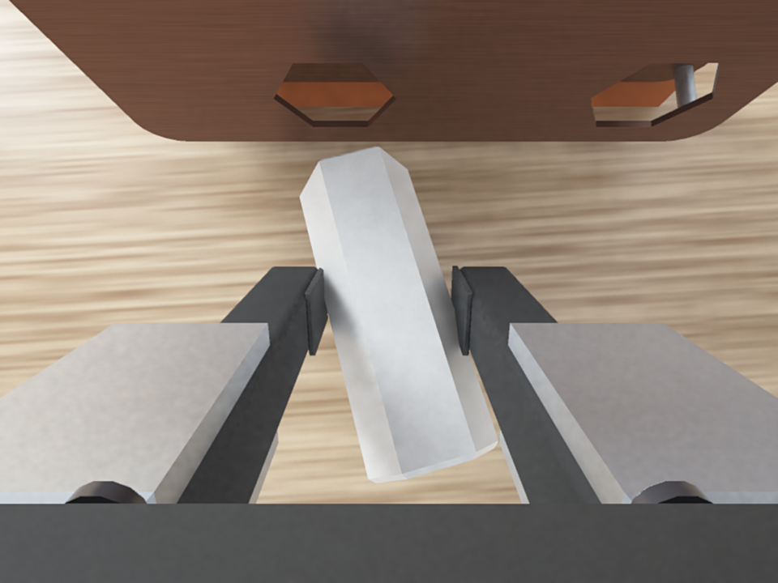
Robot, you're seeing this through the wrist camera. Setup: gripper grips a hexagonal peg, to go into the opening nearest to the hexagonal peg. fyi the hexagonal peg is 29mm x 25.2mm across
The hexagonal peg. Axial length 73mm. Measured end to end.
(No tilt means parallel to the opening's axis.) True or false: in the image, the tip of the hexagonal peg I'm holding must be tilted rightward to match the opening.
True
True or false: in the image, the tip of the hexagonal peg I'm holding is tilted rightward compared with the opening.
False
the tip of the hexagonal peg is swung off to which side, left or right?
left
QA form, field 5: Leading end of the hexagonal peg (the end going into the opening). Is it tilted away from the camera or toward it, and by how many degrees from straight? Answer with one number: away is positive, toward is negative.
10°
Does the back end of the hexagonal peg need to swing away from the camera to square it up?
Yes
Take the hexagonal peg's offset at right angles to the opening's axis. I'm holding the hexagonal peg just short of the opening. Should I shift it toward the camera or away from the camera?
I should shift it toward the camera.
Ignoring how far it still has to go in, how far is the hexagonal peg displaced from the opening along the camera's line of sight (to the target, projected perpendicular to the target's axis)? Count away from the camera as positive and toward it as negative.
+6 mm
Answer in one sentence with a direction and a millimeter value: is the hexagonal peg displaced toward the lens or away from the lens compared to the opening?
It is displaced 6 mm away from the lens.
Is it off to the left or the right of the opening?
right
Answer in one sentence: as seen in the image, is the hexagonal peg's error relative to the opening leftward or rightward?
Its error is rightward.
